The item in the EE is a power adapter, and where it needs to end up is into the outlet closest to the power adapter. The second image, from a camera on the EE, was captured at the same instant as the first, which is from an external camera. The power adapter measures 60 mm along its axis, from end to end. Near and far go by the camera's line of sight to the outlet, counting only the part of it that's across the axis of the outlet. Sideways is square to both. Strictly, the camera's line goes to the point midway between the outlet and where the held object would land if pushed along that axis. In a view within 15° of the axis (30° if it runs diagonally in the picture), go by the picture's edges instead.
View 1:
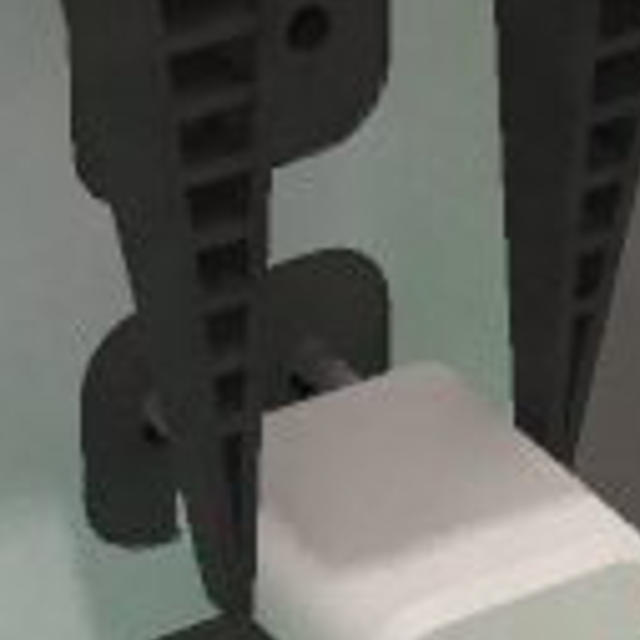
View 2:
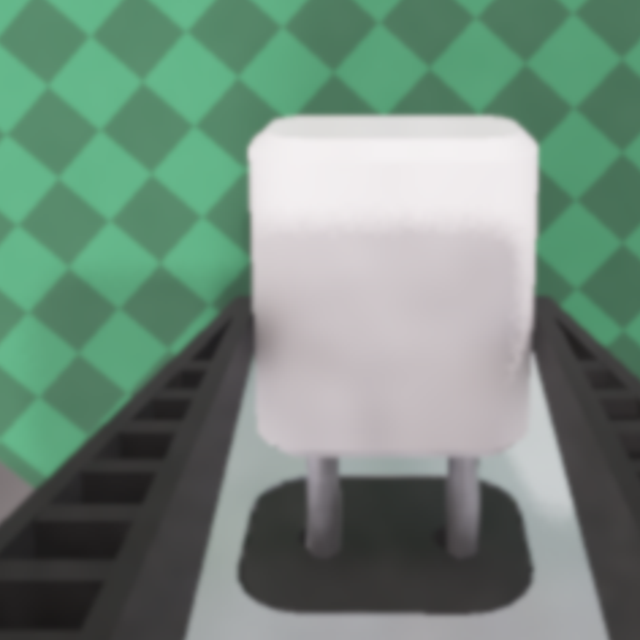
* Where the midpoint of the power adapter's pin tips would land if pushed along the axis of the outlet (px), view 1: [229, 376]
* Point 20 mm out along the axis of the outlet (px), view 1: [330, 485]
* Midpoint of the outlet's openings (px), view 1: [238, 399]
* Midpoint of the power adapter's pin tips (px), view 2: [393, 550]
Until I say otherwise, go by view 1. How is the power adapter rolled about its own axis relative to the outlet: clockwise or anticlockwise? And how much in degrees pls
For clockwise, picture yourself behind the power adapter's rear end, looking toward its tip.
0°
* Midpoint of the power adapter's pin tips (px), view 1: [230, 377]
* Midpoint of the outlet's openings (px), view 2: [385, 537]
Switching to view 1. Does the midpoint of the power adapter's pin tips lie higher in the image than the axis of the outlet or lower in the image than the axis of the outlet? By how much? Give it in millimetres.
1.2 mm higher
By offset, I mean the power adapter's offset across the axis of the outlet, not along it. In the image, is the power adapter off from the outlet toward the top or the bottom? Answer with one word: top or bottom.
top
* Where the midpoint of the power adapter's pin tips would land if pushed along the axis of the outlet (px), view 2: [393, 551]
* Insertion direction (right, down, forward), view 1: [-0.51, -0.40, 0.76]
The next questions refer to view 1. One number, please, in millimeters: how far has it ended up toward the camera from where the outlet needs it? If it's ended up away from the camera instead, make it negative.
+3.3 mm
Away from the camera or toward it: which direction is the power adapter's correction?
Away from the camera.
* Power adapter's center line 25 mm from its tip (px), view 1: [346, 485]
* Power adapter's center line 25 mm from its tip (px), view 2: [393, 383]
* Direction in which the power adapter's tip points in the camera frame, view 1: [-0.51, -0.40, 0.76]
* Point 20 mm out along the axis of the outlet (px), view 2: [385, 406]
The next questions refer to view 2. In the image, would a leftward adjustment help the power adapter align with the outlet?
Yes
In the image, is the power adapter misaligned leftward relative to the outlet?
No
